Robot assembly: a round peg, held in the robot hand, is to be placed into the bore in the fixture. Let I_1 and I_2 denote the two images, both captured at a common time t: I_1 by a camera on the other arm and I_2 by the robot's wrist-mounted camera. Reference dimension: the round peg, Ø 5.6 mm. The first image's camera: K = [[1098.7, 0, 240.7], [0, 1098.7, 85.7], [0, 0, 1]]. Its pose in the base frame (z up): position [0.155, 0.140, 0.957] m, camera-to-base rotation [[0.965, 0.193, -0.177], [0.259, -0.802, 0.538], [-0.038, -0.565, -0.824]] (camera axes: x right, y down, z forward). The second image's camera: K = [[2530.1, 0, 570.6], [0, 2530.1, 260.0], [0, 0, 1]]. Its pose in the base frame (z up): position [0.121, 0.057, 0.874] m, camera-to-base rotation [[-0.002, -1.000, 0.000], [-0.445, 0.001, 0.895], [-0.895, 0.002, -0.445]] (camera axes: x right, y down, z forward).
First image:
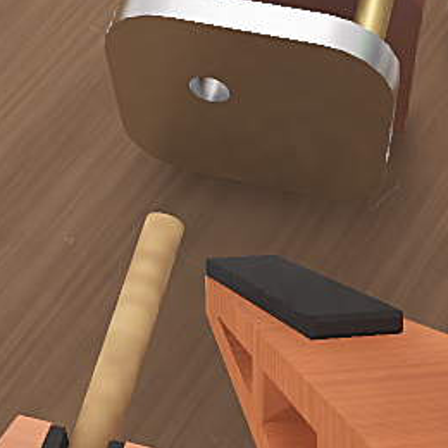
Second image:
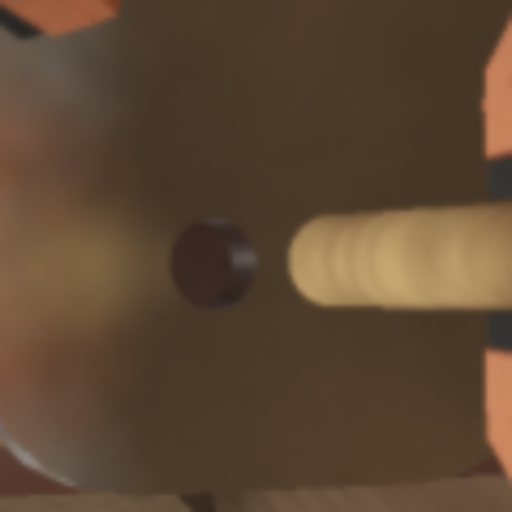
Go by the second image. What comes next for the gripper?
It's lined up and straight, so slide it straight in.
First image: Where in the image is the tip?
(165, 222)
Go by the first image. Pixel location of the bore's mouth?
(209, 89)
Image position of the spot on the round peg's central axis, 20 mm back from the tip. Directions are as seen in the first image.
(122, 354)
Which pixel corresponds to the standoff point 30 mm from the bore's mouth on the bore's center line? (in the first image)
(152, 262)
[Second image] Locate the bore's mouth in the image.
(213, 264)
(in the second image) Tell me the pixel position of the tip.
(331, 260)
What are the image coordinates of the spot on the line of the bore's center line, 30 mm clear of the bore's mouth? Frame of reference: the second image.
(370, 259)
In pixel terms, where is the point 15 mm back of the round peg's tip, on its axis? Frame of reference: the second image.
(426, 258)
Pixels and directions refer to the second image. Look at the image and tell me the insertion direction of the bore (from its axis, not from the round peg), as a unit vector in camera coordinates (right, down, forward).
[-0.45, 0.01, 0.90]
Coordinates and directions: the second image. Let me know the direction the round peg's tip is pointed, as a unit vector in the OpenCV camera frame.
[-0.45, 0.01, 0.89]
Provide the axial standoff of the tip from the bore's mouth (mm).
24
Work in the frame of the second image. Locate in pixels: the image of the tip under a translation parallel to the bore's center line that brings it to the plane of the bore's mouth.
(211, 264)
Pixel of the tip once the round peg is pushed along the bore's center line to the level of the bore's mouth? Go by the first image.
(209, 89)
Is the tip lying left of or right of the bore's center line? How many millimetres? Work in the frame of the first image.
0 mm
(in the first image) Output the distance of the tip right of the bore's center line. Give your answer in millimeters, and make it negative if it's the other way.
0
